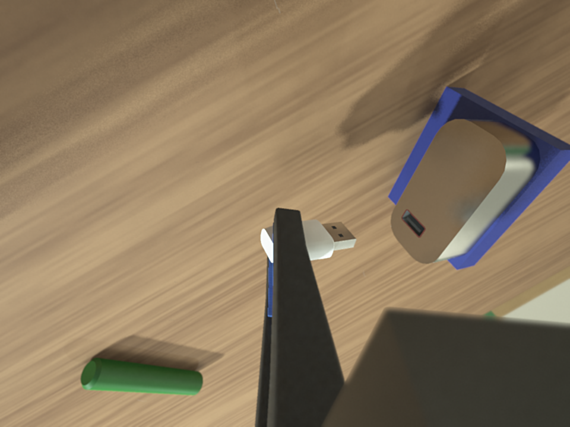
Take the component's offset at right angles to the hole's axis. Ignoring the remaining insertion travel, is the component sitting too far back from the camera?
Yes.

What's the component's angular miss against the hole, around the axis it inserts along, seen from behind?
6 degrees counterclockwise
